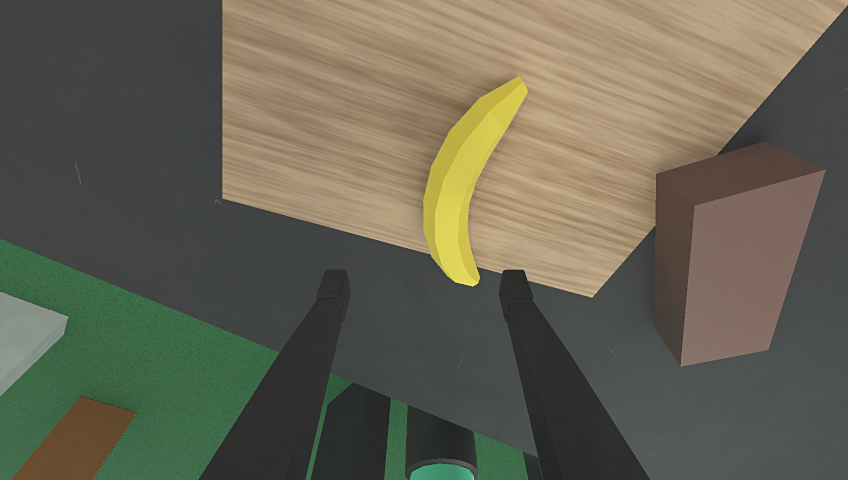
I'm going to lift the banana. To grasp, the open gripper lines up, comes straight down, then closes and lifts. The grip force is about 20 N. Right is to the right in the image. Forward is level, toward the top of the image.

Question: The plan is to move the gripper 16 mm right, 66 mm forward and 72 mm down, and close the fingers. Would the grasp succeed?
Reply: No.

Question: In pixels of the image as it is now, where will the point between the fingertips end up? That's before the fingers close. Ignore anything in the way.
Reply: (457, 80)
